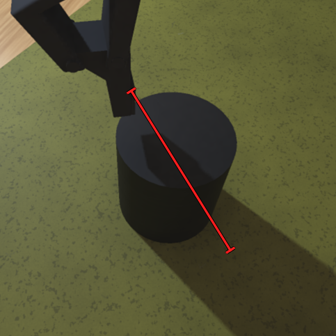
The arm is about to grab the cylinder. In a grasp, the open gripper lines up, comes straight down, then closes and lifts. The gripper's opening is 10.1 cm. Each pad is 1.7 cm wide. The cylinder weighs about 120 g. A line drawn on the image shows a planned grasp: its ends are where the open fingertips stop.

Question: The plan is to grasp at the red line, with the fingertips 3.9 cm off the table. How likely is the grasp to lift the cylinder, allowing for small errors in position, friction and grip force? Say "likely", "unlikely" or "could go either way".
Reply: likely
